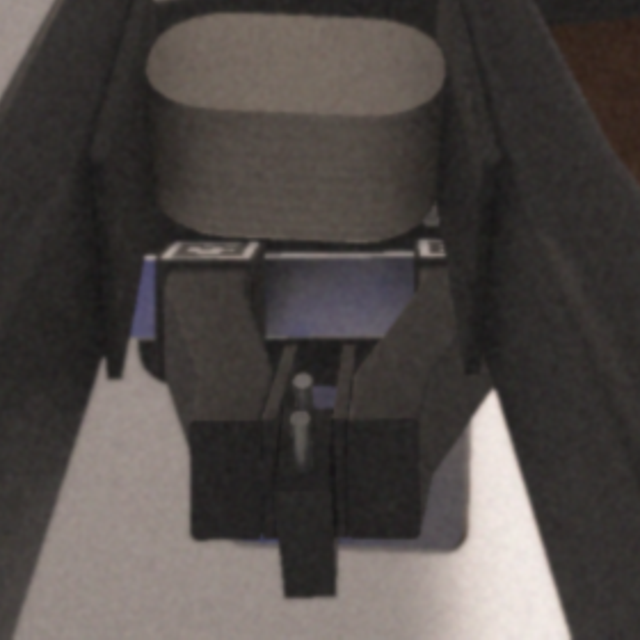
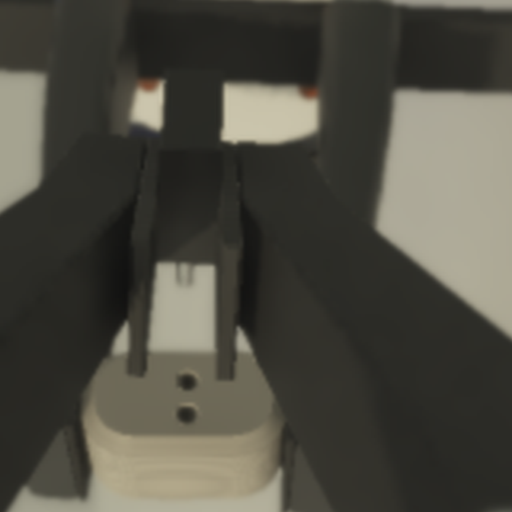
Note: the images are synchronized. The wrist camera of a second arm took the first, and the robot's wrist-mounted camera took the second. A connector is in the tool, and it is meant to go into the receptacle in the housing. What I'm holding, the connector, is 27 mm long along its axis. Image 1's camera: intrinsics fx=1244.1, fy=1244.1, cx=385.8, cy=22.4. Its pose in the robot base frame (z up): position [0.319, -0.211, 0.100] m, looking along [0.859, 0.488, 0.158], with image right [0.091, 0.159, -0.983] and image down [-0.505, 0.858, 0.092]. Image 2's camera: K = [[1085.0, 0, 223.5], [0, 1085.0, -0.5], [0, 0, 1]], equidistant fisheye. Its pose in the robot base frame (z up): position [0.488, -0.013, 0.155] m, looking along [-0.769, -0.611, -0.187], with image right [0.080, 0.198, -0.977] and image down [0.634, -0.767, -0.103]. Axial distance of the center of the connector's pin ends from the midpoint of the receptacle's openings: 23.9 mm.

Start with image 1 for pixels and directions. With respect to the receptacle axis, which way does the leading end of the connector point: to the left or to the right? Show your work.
Leading end at [301, 399]
20 mm back along its center line: [310, 519]
If it were straight, that would be at [301, 522]
The difference has a component of 8.8 px to the right
At about 8.75 px/mm, that's 8.8 / 8.75 = 1.0 mm
Its back end leans asin(1.0 / 20) = 3° that way, so its leading end points to the left
Answer: left
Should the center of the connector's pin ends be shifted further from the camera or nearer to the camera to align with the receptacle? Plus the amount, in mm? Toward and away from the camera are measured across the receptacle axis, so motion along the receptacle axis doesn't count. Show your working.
Image 1: leading end at [301, 399], receptacle at [301, 195]
Image 2: leading end at [185, 263], receptacle at [186, 396]
Let g be the gap along the axis, d the offset away from image 1's camera, and s the offset to the right in image 1
s ≈ 0.0 mm
In image 1 it looks 21.5 mm out along the axis: 0.78 g - 0.62 d = 21.5
In image 2 it looks 15.7 mm out along the axis: 0.49 g - 0.86 d - 0.11 s = 15.7
Solving: g = 23.9 mm, d = -4.7 mm
Answer: further, 4.7 mm
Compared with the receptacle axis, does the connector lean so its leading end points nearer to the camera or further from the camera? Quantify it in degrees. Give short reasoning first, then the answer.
Leading end at [301, 399]
20 mm back along its center line: [310, 519]
If it were straight, that would be at [301, 522]
The difference has a component of 2.9 px further from the camera
At about 7.45 px/mm, that's 2.9 / 7.45 = 0.4 mm
Its back end leans asin(0.4 / 20) = 1° that way, so its leading end points nearer to the camera
Answer: nearer, 1 degree
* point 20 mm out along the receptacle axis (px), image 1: [301, 341]
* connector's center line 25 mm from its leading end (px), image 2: [192, 119]
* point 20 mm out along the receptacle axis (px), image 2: [183, 313]
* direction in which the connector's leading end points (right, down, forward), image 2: [-0.05, 0.76, 0.65]
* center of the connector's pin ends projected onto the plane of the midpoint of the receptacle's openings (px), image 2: [189, 368]
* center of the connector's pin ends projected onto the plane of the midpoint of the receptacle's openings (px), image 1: [301, 224]
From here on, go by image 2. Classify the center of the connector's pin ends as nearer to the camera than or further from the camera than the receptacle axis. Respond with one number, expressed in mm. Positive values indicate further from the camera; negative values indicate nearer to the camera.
4.4
